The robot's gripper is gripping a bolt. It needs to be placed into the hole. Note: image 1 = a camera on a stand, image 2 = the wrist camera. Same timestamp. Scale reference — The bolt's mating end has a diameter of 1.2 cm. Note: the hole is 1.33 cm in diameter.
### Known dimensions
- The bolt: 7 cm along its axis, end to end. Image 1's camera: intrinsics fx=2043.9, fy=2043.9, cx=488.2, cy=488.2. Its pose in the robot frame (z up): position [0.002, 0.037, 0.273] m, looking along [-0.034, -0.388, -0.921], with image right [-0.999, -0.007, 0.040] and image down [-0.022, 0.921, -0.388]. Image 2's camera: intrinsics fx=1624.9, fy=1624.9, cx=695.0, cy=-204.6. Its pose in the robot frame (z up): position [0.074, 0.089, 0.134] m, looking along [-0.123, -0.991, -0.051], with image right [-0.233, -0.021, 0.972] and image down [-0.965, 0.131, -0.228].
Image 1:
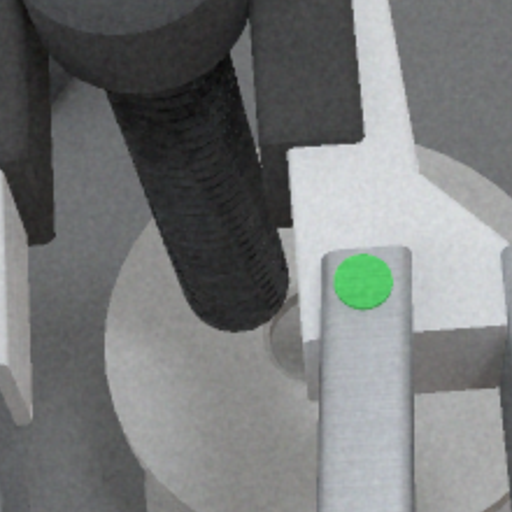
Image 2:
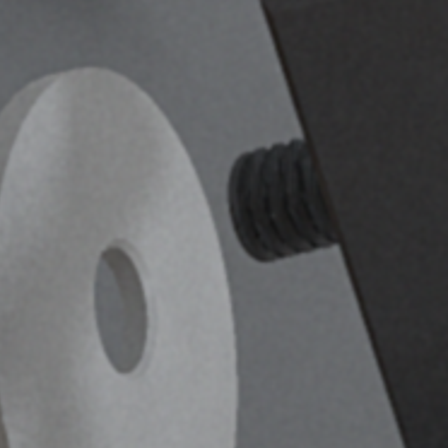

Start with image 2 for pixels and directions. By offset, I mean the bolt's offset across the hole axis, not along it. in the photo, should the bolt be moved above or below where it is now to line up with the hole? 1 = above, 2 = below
2
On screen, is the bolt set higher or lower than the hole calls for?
higher
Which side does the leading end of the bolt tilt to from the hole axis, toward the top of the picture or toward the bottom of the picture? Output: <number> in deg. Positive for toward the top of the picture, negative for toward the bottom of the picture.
-1
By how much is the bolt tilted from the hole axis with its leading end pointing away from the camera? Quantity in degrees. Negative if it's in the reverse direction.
6
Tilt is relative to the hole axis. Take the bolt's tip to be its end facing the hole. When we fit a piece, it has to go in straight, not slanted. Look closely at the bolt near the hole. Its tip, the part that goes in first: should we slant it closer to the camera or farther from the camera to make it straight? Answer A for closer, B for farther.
A
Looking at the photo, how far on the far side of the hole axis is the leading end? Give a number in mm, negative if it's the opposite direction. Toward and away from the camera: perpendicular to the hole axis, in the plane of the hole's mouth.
-6
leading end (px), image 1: (237, 285)
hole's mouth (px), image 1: (324, 332)
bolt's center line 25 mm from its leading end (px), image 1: (204, 184)
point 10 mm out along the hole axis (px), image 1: (321, 292)
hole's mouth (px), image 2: (126, 308)
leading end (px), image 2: (253, 207)
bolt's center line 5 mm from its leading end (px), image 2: (297, 196)
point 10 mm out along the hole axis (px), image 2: (215, 288)
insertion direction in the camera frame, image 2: [-0.97, 0.23, 0.05]
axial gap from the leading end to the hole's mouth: 18 mm
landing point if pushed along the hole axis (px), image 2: (90, 244)
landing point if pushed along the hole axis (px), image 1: (248, 357)
